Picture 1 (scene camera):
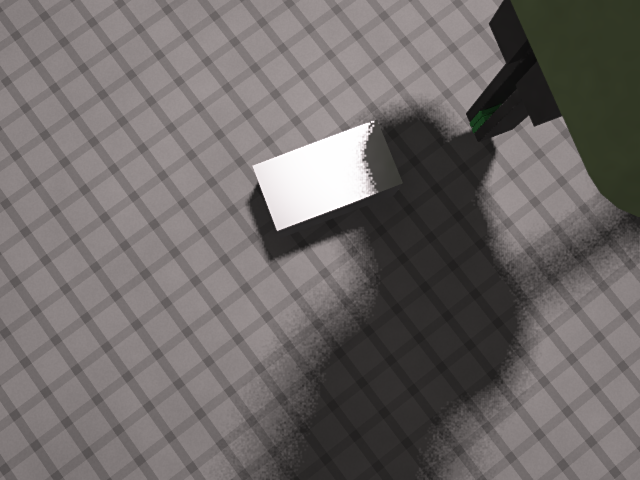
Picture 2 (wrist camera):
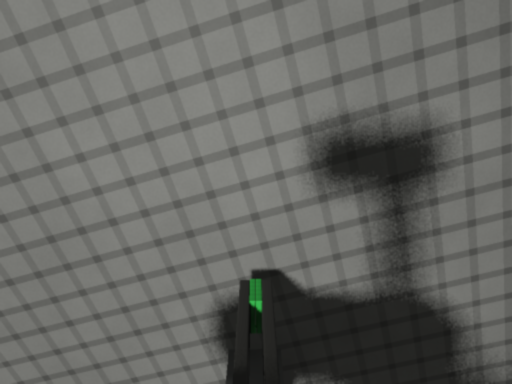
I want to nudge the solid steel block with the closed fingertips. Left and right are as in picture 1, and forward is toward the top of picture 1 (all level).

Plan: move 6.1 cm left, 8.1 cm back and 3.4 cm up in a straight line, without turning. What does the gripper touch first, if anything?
Nothing
